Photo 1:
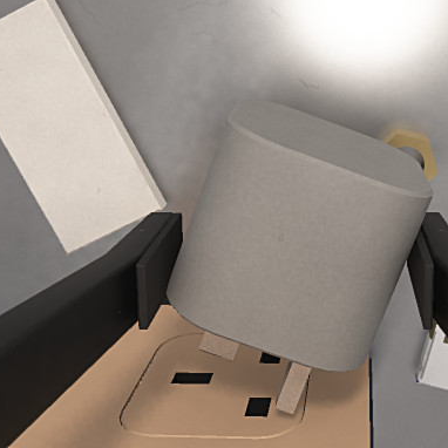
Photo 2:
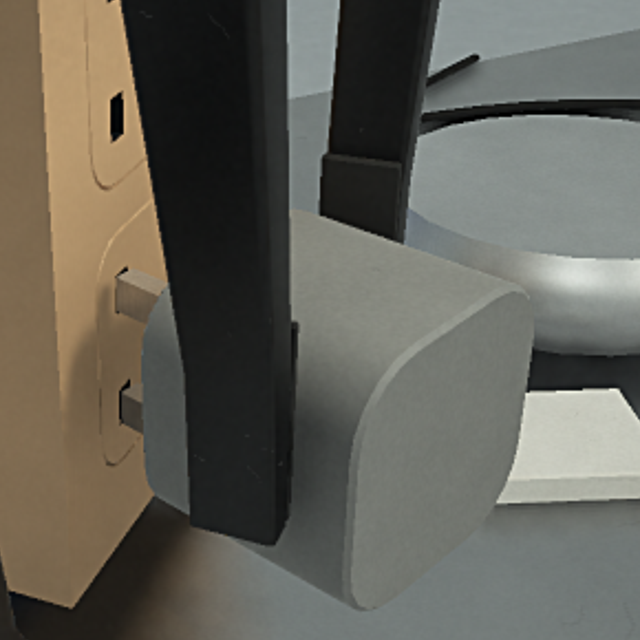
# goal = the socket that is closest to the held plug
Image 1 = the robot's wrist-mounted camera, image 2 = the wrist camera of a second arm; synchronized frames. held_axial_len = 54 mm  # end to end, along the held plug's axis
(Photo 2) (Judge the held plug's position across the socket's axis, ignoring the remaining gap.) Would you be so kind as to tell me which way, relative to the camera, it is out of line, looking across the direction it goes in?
Toward the camera

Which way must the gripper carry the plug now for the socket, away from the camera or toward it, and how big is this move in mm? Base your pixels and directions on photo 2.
Away from the camera, 7.5 mm.

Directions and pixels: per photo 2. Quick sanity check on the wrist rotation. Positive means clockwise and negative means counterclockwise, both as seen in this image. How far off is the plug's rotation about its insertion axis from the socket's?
-2°

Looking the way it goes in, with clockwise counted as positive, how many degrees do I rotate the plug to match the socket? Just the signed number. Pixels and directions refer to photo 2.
+2

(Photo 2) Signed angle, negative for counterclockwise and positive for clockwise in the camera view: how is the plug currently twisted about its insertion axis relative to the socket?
-2°

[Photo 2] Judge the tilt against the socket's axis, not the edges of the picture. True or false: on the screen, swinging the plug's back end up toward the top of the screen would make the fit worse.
False

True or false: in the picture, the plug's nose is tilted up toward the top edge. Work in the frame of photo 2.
True

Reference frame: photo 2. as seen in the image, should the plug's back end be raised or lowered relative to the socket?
it should be raised.

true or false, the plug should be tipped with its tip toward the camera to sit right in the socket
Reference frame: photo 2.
true

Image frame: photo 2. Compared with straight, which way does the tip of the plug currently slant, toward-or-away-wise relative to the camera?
Away from the camera
